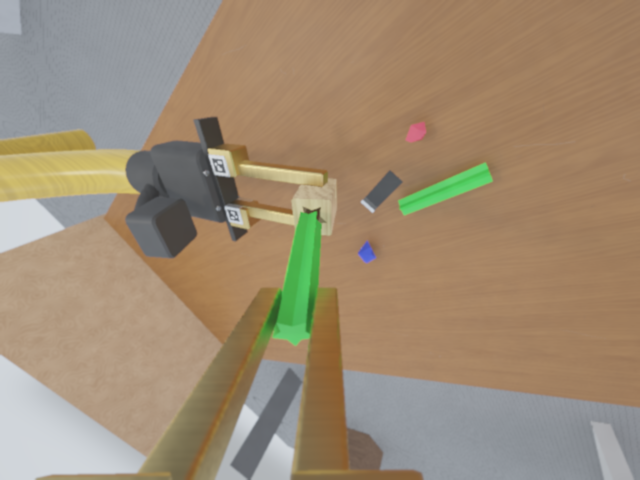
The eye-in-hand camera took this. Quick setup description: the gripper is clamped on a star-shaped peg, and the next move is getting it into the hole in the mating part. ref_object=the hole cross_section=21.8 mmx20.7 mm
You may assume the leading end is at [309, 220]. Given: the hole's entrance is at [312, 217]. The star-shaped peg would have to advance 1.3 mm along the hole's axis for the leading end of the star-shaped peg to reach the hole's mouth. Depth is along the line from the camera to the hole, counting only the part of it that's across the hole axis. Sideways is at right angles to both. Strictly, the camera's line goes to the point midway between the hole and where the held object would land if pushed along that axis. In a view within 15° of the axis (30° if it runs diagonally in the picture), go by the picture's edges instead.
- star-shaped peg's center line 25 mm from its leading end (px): [306, 241]
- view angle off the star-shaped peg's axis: 32°
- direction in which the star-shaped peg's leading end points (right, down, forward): [-0.01, -0.61, 0.79]
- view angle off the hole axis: 31°
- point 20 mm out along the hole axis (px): [306, 232]
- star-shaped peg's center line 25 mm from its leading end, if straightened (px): [301, 240]
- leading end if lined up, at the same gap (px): [311, 218]
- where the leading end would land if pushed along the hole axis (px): [309, 219]
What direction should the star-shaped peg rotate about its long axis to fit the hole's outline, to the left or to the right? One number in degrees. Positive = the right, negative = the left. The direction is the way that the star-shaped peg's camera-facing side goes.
-1
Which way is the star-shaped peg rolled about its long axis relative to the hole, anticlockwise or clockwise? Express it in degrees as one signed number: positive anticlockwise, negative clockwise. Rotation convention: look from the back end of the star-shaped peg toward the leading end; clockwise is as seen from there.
-1
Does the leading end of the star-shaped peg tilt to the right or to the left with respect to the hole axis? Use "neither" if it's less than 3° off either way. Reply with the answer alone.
left
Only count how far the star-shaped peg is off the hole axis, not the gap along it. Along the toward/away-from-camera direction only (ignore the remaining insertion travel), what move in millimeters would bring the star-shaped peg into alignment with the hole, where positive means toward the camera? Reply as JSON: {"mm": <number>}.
{"mm": 2.6}
